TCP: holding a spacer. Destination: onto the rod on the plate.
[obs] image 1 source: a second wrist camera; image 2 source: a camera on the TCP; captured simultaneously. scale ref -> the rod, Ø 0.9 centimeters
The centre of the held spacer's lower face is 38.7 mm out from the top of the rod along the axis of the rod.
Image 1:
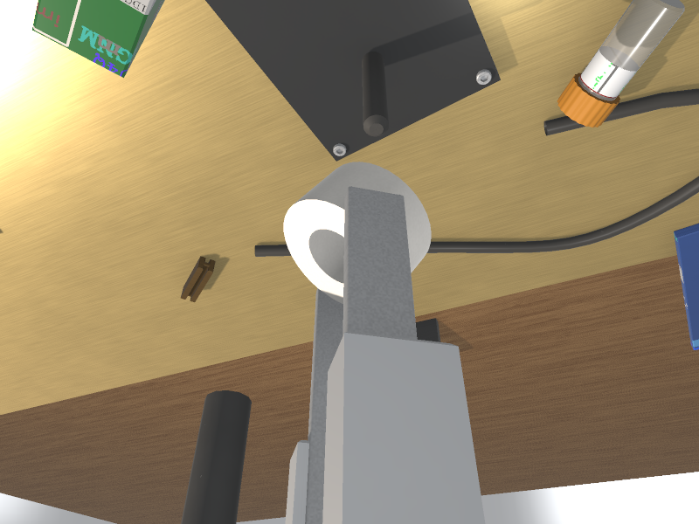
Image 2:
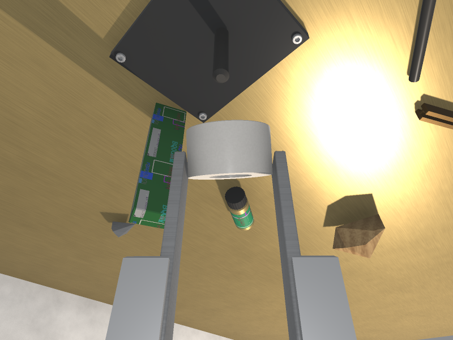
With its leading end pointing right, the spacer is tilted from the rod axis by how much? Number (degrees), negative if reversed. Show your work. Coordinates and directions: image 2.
Leading end at (228, 130)
20 mm back along its center line: (230, 174)
If it were straight, that would be at (228, 164)
The difference has a component of 2.8 px right
At about 2.34 px/mm, that's 2.8 / 2.34 = 1.2 mm
Its tail end leans asin(1.2 / 20) = 3° that way, so its leading end points left
=> -3

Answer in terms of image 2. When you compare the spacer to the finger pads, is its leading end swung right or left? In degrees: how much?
3° left

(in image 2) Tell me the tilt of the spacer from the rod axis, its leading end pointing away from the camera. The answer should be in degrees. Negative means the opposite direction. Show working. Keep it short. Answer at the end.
If it were straight, the spacer would be seen about 44° from end-on
It's seen about 78° from end-on
Its tail end leans 78 - 44 = 34° away from the camera, so its leading end points toward the camera
=> -34
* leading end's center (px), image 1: (376, 217)
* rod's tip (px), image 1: (376, 129)
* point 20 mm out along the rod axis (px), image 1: (378, 167)
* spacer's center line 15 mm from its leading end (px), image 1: (348, 245)
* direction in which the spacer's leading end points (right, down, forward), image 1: [0.56, -0.59, 0.58]
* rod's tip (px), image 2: (220, 78)
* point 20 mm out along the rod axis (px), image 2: (220, 102)
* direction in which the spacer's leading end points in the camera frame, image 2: [-0.05, -1.00, 0.08]
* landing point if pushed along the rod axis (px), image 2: (228, 78)
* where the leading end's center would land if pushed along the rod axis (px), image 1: (372, 138)

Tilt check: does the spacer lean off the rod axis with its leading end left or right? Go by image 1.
right

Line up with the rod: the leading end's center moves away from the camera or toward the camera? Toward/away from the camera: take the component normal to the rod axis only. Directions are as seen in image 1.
toward
